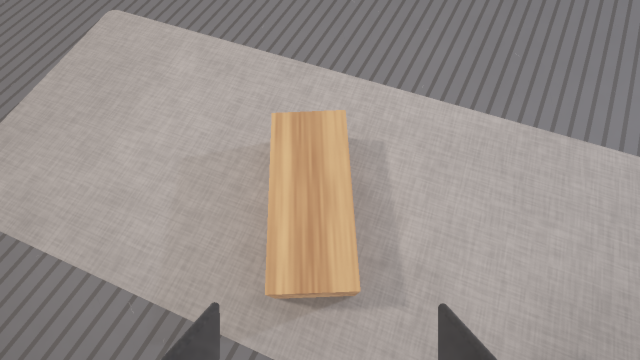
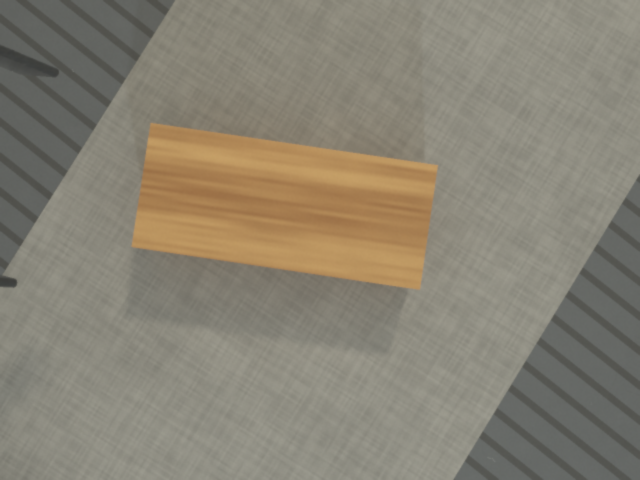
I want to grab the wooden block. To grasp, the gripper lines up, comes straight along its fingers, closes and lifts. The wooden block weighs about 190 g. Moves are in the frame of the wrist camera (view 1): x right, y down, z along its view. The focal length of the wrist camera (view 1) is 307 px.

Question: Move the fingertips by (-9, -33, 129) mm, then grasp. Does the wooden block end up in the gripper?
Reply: Yes

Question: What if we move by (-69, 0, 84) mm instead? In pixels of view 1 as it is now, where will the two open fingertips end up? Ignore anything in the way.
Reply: (149, 261) and (264, 261)

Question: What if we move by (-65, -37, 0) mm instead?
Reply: (17, 214) and (230, 213)

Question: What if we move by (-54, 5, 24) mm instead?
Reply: (103, 314) and (275, 314)

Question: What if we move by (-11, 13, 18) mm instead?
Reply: (205, 343) and (388, 344)
